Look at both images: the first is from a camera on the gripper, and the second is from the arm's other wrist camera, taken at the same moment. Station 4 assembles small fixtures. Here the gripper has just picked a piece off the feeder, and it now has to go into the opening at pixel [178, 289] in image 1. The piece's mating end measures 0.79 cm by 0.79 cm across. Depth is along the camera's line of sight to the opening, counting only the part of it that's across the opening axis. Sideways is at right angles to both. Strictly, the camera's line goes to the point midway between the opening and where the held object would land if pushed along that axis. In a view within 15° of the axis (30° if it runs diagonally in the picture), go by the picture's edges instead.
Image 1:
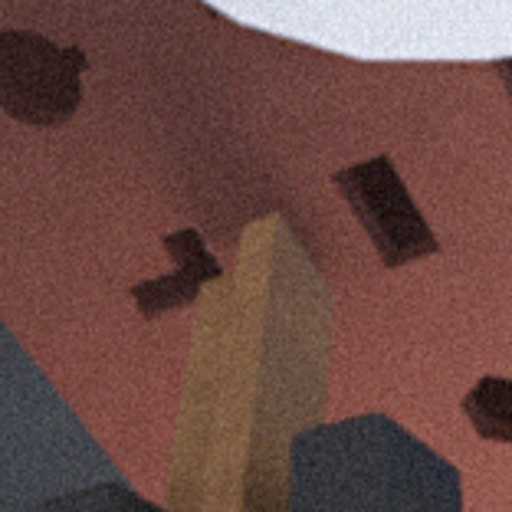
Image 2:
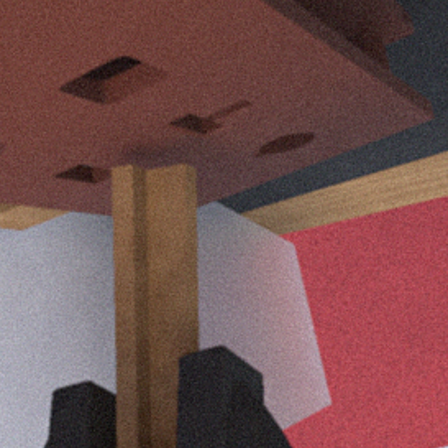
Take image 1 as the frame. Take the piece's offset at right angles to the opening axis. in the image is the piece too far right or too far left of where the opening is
too far right

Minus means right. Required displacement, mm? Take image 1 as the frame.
5 mm

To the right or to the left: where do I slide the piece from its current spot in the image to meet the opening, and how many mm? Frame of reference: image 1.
To the left, 5 mm

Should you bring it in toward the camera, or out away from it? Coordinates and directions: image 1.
Out away from it

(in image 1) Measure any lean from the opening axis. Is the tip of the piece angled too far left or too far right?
Too far left

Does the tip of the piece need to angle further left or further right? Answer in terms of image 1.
Further right
